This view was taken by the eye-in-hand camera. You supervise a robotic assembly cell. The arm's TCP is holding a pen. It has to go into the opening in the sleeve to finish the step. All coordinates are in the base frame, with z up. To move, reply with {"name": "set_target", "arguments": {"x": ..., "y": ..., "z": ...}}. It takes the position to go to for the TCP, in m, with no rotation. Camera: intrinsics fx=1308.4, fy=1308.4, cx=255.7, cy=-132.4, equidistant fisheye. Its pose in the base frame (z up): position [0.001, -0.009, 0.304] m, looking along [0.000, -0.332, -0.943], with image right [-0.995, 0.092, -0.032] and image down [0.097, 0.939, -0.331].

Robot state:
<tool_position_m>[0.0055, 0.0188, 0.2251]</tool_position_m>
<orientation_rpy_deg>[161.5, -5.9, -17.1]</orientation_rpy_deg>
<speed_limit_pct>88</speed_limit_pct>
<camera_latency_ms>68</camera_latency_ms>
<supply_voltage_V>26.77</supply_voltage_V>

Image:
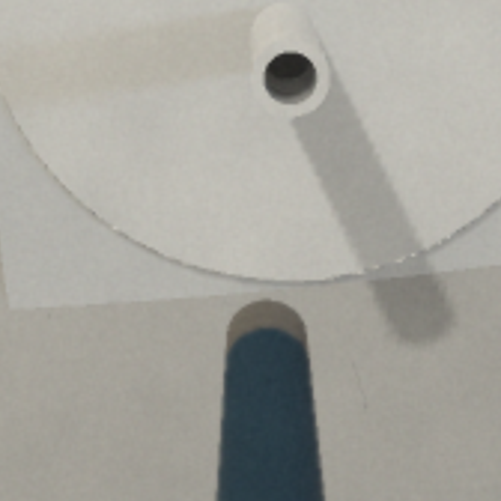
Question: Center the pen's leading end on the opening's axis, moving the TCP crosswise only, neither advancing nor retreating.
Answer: {"name": "set_target", "arguments": {"x": -0.0007, "y": 0.0054, "z": 0.2298}}
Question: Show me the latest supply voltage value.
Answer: 26.77 V
